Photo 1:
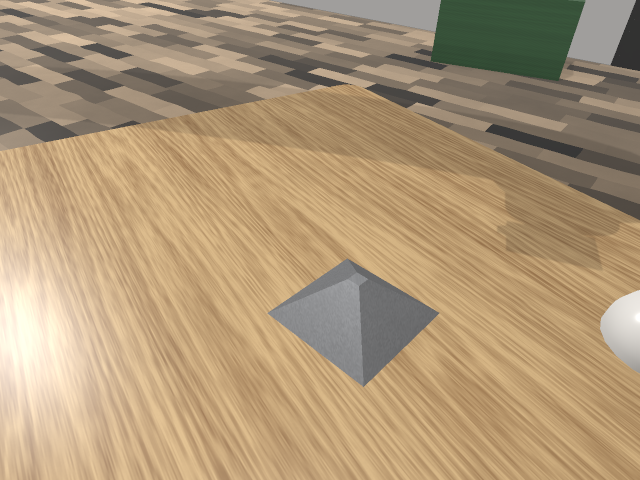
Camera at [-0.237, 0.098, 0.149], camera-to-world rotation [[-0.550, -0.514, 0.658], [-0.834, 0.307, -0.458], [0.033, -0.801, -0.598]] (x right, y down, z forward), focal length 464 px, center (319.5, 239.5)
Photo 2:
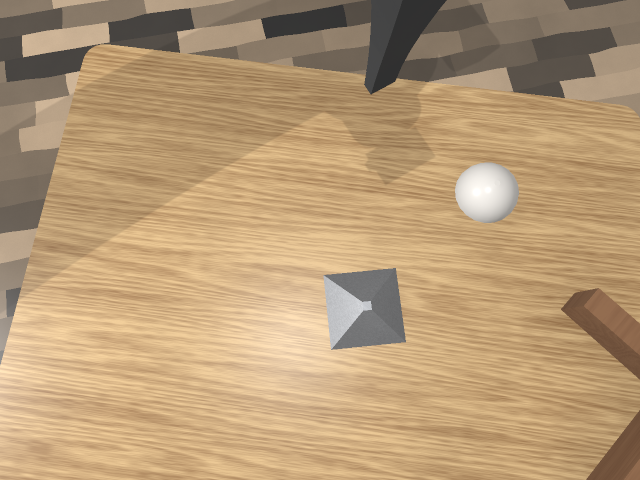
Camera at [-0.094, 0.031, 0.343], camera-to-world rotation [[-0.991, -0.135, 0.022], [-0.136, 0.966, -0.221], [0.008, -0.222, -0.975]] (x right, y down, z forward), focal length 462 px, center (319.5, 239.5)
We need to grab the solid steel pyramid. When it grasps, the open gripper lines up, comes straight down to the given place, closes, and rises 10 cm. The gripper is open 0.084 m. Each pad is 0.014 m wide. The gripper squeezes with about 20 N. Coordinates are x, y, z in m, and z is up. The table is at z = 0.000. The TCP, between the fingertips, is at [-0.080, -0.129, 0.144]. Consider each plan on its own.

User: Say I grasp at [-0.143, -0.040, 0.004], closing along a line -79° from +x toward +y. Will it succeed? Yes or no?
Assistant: No

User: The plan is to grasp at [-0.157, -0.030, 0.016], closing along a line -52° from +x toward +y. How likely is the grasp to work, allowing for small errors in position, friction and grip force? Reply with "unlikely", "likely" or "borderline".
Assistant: unlikely
